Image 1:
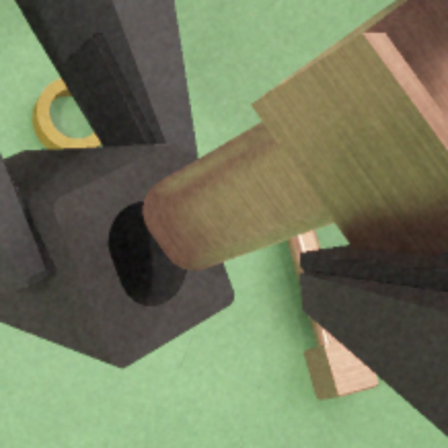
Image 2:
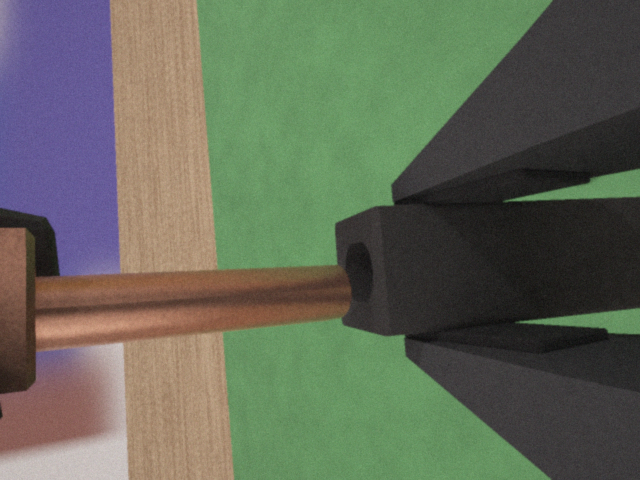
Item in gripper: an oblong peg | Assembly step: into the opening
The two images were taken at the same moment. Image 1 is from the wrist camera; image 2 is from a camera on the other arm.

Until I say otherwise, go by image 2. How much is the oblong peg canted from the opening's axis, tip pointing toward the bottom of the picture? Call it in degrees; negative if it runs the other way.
1

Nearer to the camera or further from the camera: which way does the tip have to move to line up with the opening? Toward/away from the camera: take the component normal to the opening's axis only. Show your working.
Image 2: tip at (332, 292), opening at (358, 272)
Image 1: tip at (181, 224), opening at (148, 253)
Let g be the gap along the axis, d the offset away from image 2's camera, and s the offset downward in image 2
s ≈ 3.7 mm
In image 2 it looks 5.3 mm out along the axis: 0.94 g + 0.34 d - 0.01 s = 5.3
In image 1 it looks -4.9 mm across the axis (down is positive): 0.83 d - 0.56 s = -4.9
Solving: g = 6.9 mm, d = -3.4 mm
So: Further

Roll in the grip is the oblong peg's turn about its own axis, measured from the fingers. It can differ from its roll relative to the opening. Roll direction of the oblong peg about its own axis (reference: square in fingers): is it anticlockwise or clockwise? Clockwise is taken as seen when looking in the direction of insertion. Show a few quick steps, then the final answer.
Across its tip, its midline runs from (329, 269) to (335, 317)
Square in the fingers, that would run from (335, 269) to (329, 315)
So it's rolled about 28° anticlockwise
So: Anticlockwise

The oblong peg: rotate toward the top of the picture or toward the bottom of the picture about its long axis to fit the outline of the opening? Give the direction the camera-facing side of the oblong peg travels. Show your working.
Across its tip, its midline runs from (329, 269) to (335, 317)
Matched to the opening, that would run from (330, 268) to (333, 317)
So it's rolled about 9° toward the top of the picture
So: Down

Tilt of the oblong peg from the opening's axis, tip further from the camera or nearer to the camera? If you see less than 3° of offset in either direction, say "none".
Further

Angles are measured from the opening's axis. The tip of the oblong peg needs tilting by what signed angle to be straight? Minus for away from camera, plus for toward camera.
+15°
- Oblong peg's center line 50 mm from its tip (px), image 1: (371, 136)
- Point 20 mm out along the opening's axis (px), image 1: (219, 264)
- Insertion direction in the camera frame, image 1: [-0.46, 0.07, 0.88]
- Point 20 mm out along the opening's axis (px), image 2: (260, 279)
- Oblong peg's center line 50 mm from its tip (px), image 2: (31, 315)
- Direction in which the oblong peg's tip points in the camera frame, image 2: [0.86, -0.01, 0.50]
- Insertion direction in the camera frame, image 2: [0.96, -0.05, 0.27]
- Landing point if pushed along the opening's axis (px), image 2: (365, 290)
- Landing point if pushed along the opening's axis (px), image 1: (159, 222)

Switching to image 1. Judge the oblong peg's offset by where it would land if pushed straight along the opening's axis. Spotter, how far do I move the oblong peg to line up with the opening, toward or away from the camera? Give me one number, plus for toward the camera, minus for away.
+1.2 mm

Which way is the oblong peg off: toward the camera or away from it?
Away from the camera, 1.2 mm.
